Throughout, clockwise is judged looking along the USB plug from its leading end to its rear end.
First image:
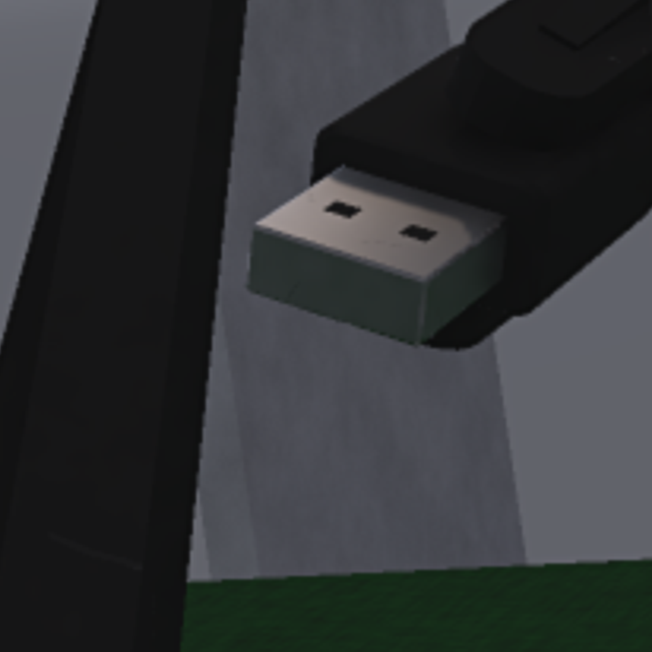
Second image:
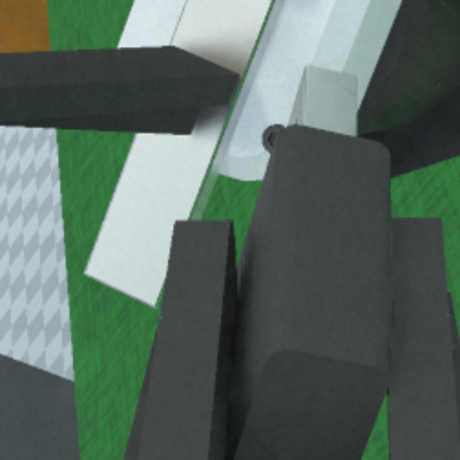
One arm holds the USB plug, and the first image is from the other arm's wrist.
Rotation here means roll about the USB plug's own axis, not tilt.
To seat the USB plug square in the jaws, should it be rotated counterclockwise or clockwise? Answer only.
clockwise

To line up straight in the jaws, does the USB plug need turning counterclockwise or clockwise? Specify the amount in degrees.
16 degrees clockwise
